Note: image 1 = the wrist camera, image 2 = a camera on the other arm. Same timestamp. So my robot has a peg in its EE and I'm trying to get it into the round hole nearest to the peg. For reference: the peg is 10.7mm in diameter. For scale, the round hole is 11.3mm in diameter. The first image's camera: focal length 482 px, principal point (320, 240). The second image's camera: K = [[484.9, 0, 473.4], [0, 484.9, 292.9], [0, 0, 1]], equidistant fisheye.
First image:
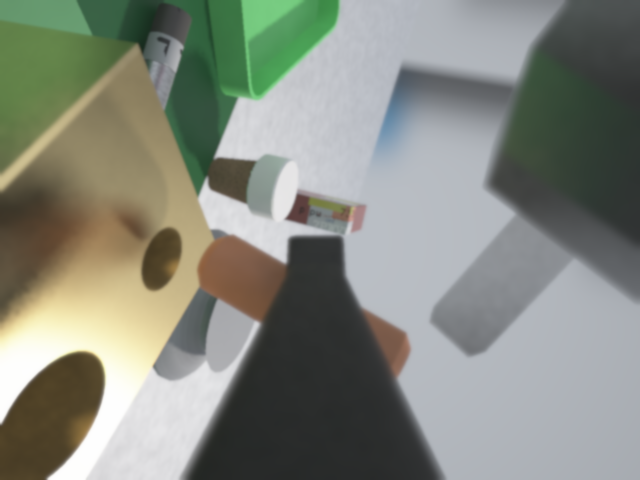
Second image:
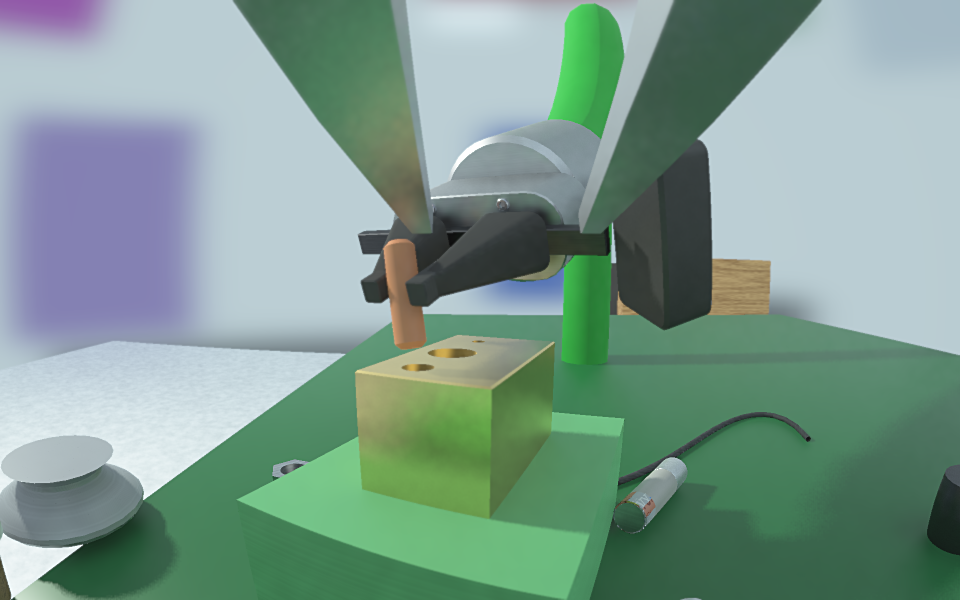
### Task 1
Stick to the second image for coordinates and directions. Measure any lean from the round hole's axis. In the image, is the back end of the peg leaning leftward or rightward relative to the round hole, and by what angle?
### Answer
Leftward, 7°
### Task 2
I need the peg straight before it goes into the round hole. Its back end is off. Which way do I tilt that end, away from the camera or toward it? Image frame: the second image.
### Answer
Toward the camera.
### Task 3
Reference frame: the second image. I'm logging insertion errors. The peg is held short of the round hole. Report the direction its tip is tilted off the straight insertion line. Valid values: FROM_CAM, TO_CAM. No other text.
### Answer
TO_CAM
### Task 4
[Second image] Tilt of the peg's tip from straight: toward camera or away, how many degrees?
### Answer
Toward, 14°
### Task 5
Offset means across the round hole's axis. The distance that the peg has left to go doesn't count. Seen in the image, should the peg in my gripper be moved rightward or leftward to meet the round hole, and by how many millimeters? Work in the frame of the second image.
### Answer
Rightward, 2.1 mm
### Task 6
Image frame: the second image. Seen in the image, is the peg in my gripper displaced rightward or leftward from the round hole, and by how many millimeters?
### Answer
Leftward, 2.1 mm
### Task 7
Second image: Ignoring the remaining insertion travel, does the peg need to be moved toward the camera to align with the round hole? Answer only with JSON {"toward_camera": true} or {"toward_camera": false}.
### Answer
{"toward_camera": false}
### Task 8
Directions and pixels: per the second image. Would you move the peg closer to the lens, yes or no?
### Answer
No
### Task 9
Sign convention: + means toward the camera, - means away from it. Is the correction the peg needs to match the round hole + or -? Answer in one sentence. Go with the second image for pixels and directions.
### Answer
The correction is -.
